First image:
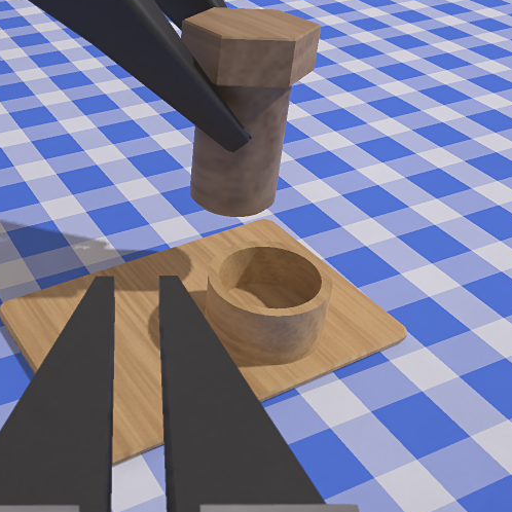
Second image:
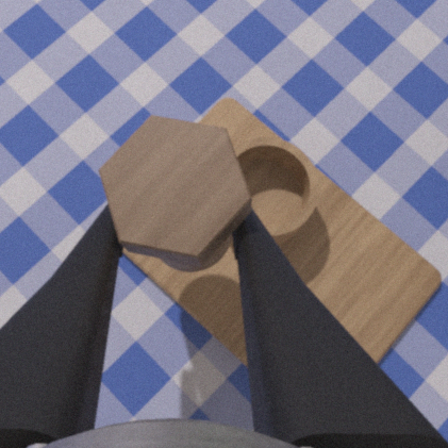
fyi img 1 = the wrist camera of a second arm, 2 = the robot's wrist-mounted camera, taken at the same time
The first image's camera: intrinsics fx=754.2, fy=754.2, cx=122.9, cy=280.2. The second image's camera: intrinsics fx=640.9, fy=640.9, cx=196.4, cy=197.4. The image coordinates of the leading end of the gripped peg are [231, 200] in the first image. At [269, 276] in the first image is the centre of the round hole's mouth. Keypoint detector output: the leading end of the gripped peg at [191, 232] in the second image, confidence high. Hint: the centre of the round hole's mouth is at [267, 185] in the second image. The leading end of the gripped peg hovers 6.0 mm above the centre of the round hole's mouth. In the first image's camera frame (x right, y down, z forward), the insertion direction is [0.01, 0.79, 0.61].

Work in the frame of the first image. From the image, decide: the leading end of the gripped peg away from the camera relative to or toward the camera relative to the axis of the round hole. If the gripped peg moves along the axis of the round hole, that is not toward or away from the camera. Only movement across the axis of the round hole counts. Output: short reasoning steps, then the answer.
The first image: tip at [231, 200], round hole at [269, 276]
The second image: tip at [191, 232], round hole at [267, 185]
Let g be the gap along the axis, d the offset away from the first image's camera, and s the offset to the right in the first image
s ≈ -13.1 mm
In the first image it looks 20.6 mm out along the axis: 0.8 g + 0.6 d + 0.02 s = 20.6
In the second image it looks -14.7 mm across the axis (right is positive): -0.82 d - 0.57 s = -14.7
Solving: g = 5.8 mm, d = 27.0 mm
Answer: Away

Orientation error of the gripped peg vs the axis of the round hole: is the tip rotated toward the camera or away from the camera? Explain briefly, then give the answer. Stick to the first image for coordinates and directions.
Tip at [231, 200]
50 mm back along its center line: [251, 27]
If it were straight, that would be at [247, 32]
The difference has a component of 6.9 px away from the camera
At about 1.37 px/mm, that's 6.9 / 1.37 = 5.0 mm
Its top leans asin(5.0 / 50) = 6° that way, so its tip points toward the camera
Answer: Toward

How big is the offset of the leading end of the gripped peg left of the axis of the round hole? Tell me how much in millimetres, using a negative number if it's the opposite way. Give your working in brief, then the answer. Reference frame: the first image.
Tip at [231, 200], round hole at [269, 276]
Gap along the axis ≈ 6.0 mm
Pushed straight in, it lands at [229, 217]
Its miss has a component of 46.5 px left
Scale that way ≈ 3.55 px/mm
Offset = 46.5 / 3.55 = 13.1 mm
Answer: 13.1

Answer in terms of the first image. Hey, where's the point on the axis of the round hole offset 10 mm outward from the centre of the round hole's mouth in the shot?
[274, 245]

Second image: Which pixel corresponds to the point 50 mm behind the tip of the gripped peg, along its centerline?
[174, 185]

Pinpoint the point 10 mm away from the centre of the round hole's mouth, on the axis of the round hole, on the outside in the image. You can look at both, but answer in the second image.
[272, 175]

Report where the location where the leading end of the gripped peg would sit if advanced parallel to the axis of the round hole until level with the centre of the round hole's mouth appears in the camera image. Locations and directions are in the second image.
[190, 236]
